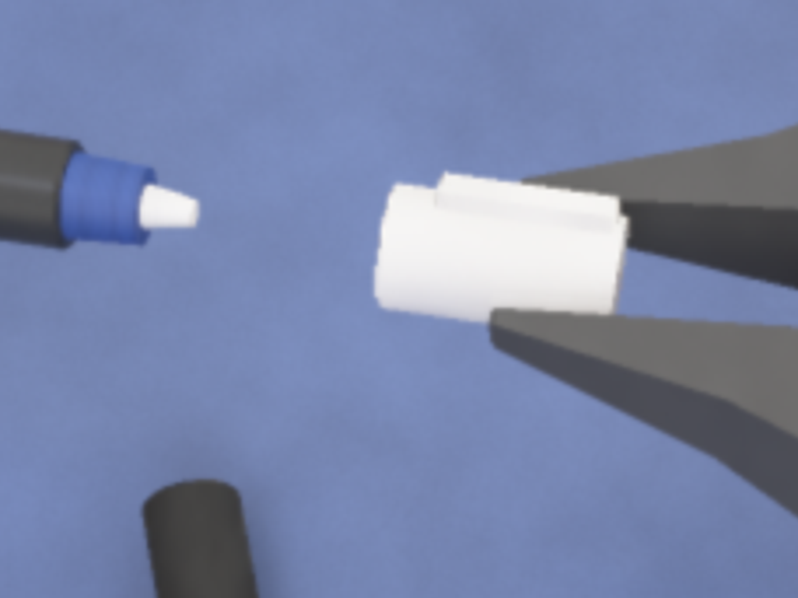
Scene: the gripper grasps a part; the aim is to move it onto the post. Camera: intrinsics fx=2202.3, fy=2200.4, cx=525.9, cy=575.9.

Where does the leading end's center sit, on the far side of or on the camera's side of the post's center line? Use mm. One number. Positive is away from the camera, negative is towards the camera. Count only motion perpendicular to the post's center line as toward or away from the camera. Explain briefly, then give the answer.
Leading end at (388, 246), post at (194, 213)
Gap along the axis ≈ 25.0 mm
Pushed straight on, it lands at (197, 217)
Its miss has a component of 3.7 px away from the camera
Scale that way ≈ 1.84 px/mm
Offset = 3.7 / 1.84 = 2.0 mm
=> 2.0
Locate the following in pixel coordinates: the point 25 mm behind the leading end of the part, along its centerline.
(581, 273)
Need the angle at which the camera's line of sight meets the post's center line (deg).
77°
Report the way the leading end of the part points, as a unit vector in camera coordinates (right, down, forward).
[-0.99, -0.15, 0.07]
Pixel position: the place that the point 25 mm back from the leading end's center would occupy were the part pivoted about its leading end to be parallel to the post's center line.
(581, 274)
